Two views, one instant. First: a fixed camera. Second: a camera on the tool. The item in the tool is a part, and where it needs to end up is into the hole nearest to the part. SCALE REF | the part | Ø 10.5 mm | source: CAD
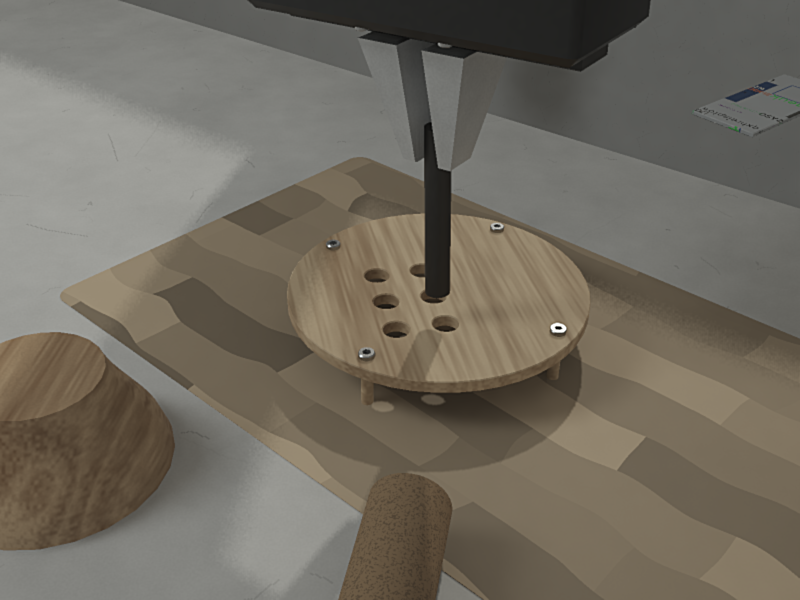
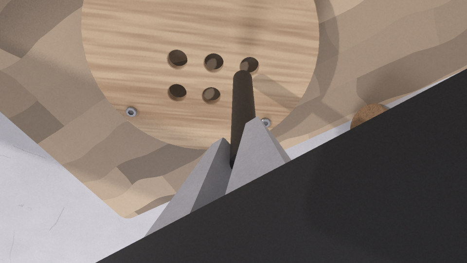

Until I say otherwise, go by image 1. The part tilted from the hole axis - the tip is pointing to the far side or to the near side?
near side
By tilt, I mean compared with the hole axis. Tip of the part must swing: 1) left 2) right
1
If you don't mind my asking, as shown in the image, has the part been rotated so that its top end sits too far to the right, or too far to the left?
Its top end sits 2° too far to the left.
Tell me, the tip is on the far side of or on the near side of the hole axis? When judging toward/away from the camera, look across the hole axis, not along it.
far side
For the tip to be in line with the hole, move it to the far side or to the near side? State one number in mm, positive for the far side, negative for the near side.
-3.7
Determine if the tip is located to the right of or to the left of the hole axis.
left
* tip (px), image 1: [437, 291]
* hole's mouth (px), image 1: [445, 323]
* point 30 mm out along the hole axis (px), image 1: [448, 262]
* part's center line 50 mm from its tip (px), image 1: [437, 180]
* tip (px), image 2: [242, 79]
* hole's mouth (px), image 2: [249, 66]
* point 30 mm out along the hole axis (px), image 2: [254, 87]
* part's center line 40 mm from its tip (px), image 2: [243, 115]
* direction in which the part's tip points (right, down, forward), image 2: [0.01, -0.55, 0.83]
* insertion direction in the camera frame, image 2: [-0.03, -0.54, 0.84]
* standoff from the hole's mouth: 13.3 mm
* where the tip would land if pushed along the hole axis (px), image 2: [241, 70]
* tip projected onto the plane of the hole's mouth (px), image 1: [436, 317]
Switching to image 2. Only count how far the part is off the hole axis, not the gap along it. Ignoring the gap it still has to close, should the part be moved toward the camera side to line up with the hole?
Yes
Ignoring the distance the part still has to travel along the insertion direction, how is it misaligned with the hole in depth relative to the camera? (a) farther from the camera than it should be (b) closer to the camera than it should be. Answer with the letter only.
a
